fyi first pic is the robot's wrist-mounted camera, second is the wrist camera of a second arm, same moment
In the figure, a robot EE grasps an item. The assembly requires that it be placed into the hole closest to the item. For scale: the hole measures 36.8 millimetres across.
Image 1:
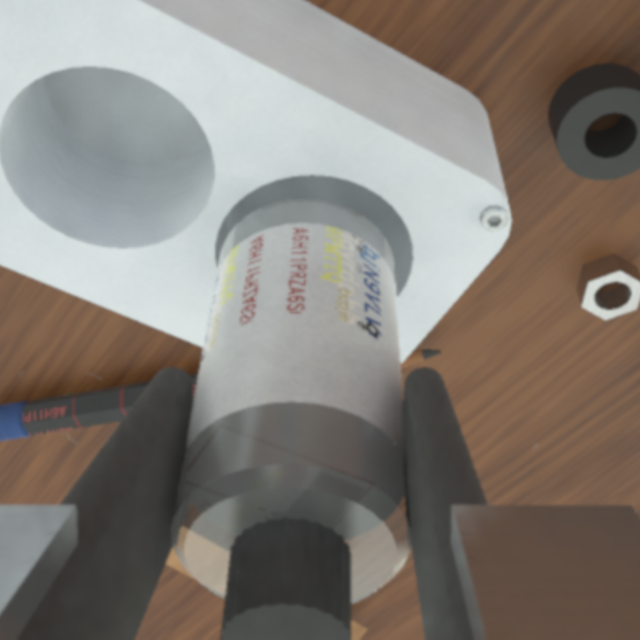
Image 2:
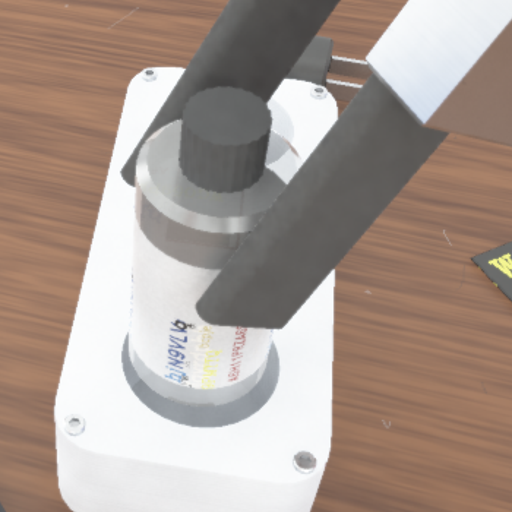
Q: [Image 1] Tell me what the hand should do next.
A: It's lined up and straight, so push it straight in.
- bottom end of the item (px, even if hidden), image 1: (307, 264)
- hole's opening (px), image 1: (314, 258)
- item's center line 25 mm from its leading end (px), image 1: (302, 359)
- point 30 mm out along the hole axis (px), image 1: (308, 373)
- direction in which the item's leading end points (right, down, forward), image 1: [0.00, -0.61, 0.79]
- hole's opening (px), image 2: (200, 358)
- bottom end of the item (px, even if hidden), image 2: (196, 352)
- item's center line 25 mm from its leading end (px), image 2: (205, 285)
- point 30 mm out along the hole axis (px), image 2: (210, 278)
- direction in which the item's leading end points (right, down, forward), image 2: [0.03, 0.68, 0.73]
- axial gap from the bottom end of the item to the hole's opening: 1.3 mm
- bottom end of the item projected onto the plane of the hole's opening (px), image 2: (196, 355)
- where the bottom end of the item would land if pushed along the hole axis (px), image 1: (307, 259)
